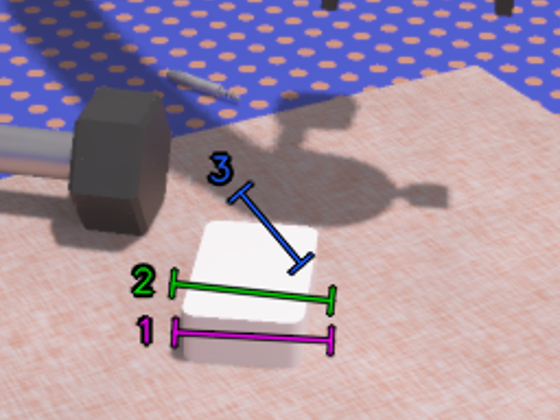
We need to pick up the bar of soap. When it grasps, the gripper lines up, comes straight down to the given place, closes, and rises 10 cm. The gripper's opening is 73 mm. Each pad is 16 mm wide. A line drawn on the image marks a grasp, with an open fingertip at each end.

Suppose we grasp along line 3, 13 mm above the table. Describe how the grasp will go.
A finger hits the bar of soap on the way in.
